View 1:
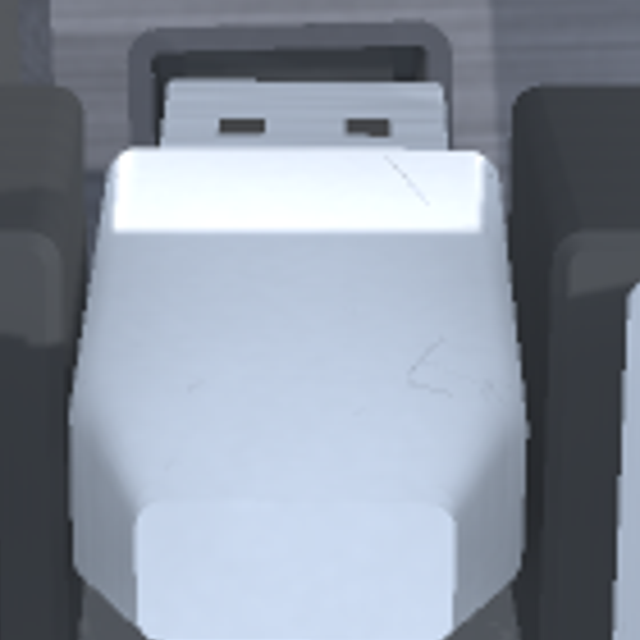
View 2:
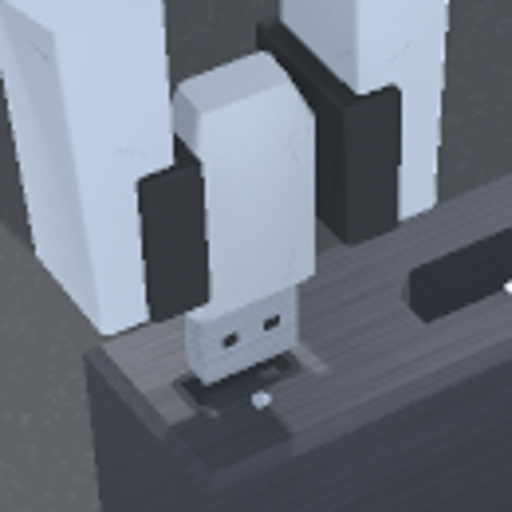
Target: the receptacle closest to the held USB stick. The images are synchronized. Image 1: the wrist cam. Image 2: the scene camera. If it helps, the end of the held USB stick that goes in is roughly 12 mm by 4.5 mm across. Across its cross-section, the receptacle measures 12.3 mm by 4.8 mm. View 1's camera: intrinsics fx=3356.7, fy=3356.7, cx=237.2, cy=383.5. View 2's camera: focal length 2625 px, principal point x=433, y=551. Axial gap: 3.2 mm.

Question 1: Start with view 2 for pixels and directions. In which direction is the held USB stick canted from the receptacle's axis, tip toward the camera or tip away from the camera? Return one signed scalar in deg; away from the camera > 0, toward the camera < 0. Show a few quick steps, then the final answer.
Tip at x=241, y=354
30 mm back along its center line: x=236, y=157
If it were straight, that would be at x=230, y=140
The difference has a component of 15.8 px toward the camera
At about 5.9 px/mm, that's 15.8 / 5.9 = 2.7 mm
Its back end leans asin(2.7 / 30) = 5° that way, so its tip points away from the camera
Answer: 5
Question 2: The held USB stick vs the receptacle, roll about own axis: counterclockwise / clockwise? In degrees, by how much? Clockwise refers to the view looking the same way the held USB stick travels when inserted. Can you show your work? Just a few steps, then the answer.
Across its tip, its midline runs from x=195, y=374 to x=287, y=334
Matched to the receptacle, that would run from x=196, y=375 to x=287, y=333
So it's rolled about 2° clockwise
Answer: 2 deg clockwise
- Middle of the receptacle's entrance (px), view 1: x=290, y=100
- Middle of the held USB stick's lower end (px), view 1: x=305, y=127
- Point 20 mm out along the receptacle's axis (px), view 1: x=297, y=241
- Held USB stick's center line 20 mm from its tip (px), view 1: x=300, y=318
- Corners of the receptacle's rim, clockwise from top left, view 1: x=151, y=52, x=427, y=44, x=428, y=147, x=155, y=154
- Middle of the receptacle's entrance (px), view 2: x=237, y=375
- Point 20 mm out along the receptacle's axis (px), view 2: x=229, y=238
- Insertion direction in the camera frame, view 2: [-0.01, 0.69, 0.72]
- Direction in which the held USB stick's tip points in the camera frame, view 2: [-0.04, 0.63, 0.78]
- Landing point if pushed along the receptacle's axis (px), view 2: x=243, y=375
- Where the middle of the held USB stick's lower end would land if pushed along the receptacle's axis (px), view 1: x=303, y=107
